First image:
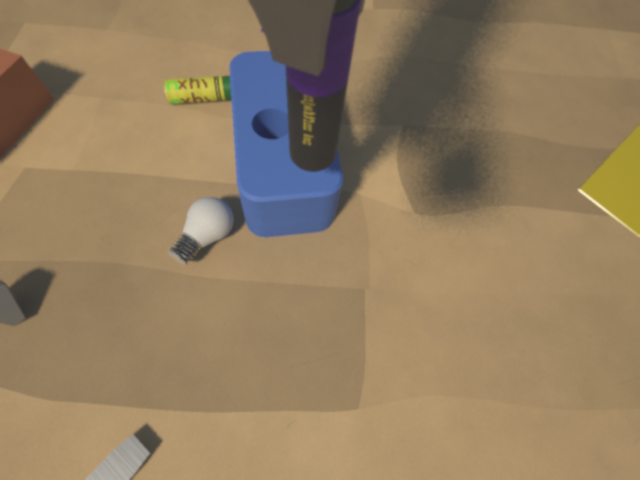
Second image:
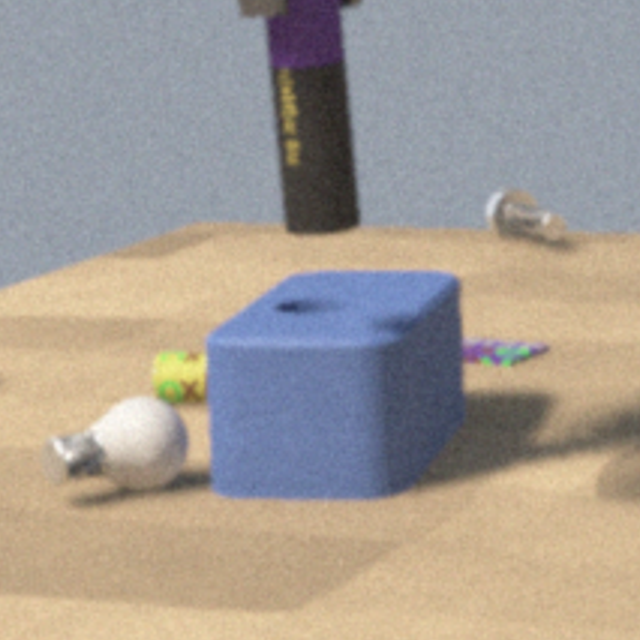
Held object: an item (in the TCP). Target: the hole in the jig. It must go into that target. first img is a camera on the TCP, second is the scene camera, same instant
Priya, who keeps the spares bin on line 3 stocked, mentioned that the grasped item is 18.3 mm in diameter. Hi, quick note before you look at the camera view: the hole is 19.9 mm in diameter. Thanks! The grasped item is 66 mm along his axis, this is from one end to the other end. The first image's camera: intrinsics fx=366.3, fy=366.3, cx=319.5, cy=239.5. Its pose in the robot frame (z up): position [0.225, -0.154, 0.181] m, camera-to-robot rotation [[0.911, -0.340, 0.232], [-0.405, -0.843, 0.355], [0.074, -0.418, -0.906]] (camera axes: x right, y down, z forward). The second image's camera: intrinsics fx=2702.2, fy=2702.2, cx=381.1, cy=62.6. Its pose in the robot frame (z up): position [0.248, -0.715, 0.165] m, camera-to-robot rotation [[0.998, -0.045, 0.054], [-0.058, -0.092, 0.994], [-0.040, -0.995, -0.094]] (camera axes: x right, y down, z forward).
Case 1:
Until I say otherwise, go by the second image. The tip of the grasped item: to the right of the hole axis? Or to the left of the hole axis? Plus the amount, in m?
0.0035 m right
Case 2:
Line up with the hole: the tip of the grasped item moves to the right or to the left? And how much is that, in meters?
0.0035 m left
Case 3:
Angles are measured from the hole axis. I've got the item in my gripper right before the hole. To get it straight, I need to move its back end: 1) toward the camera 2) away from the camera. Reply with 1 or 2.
2
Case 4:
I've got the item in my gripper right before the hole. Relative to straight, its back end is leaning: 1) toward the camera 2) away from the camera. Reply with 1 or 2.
1
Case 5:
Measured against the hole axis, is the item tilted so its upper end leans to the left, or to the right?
Left
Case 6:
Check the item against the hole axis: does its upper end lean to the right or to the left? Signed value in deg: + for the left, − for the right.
3.0
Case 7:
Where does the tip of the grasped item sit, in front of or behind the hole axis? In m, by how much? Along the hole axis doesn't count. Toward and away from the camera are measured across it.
0.0416 m in front
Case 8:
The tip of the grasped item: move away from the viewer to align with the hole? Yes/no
Yes
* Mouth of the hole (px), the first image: [271, 123]
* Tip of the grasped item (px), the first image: [312, 151]
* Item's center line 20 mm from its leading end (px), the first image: [314, 118]
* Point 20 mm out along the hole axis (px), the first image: [269, 91]
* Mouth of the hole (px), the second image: [312, 306]
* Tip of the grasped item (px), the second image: [323, 227]
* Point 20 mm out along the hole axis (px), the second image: [309, 228]
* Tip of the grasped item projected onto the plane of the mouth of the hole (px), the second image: [327, 337]
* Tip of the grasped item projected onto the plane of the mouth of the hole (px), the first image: [309, 188]
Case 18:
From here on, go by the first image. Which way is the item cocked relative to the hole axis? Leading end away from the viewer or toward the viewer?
Away
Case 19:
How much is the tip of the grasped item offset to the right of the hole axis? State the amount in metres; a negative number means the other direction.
0.0178
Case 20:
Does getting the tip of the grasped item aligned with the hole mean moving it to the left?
Yes
